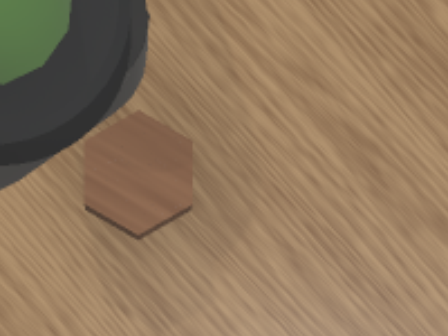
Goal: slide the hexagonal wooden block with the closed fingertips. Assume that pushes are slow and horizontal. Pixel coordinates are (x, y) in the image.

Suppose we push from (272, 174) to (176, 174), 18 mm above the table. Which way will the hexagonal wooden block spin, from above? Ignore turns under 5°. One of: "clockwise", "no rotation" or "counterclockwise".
no rotation
